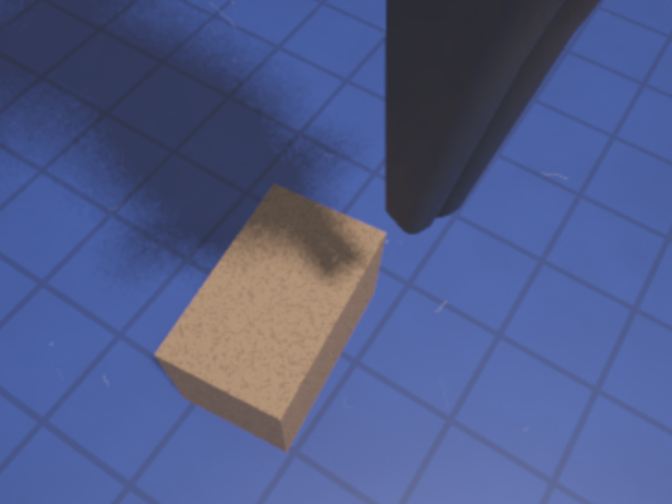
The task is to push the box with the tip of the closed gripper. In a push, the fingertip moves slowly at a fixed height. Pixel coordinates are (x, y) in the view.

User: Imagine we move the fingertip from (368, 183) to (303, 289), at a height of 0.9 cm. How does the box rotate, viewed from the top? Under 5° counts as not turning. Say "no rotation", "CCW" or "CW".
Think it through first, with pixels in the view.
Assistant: In the view, it goes mostly down.
The center of mass is at (280, 319). Projected to the push's height, it's at (282, 332).
The push's line passes through the center of mass.
Pushing down, through the center of mass, slides it with almost no turn.
Answer: no rotation
